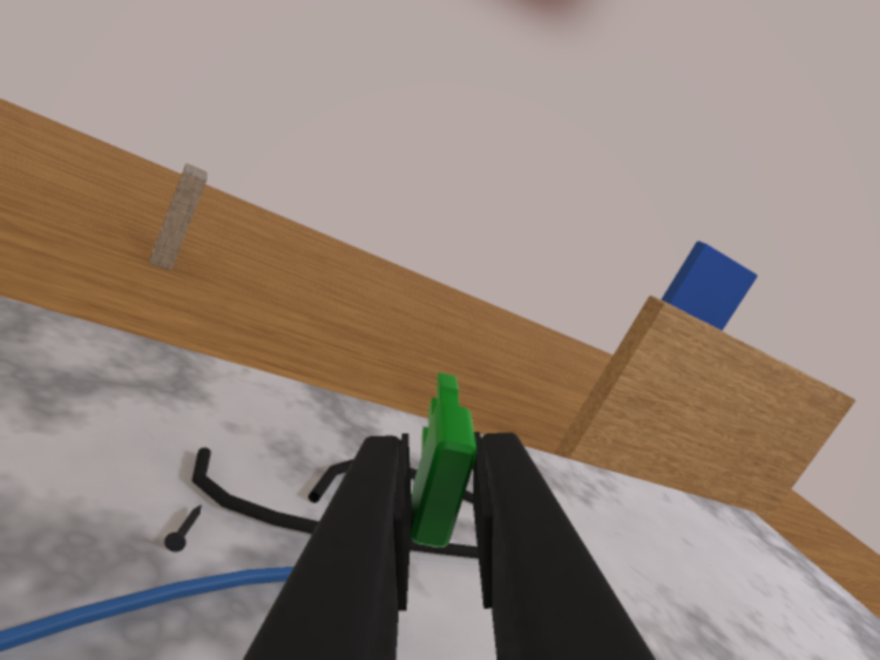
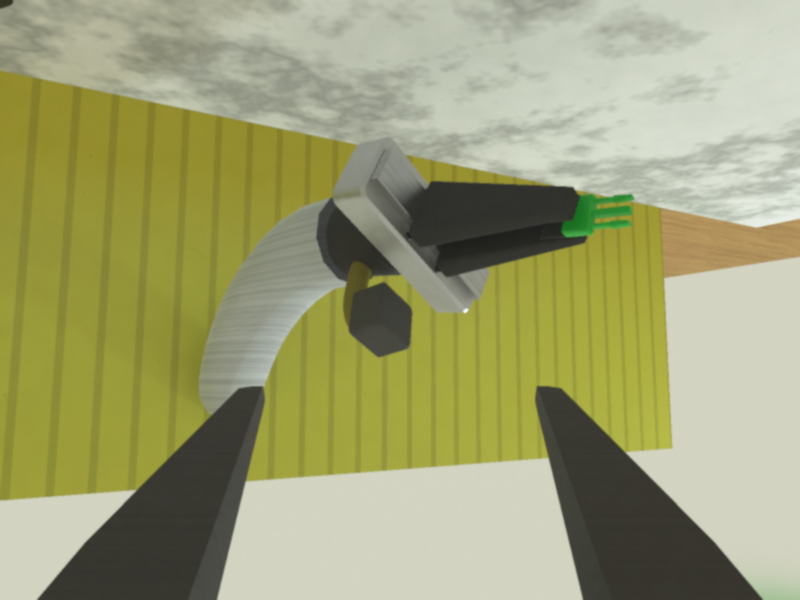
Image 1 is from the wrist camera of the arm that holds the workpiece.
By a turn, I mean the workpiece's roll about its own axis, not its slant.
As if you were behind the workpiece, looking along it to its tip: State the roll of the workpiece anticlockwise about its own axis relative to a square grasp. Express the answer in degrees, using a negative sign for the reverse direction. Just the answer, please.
-16

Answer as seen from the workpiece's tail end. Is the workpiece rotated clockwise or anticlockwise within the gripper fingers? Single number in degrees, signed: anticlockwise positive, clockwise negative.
-16
